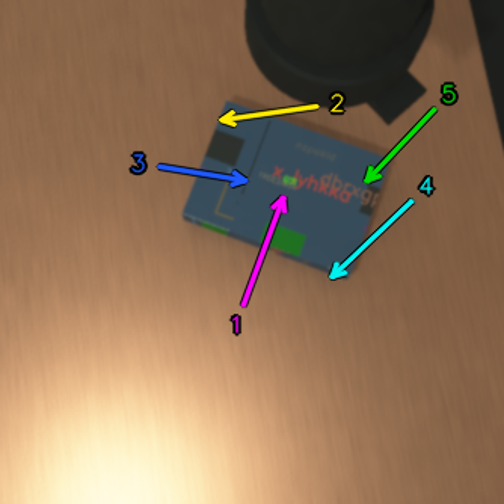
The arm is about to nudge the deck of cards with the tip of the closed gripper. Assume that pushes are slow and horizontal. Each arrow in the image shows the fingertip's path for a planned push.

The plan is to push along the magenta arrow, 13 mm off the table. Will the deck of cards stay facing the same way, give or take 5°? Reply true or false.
true
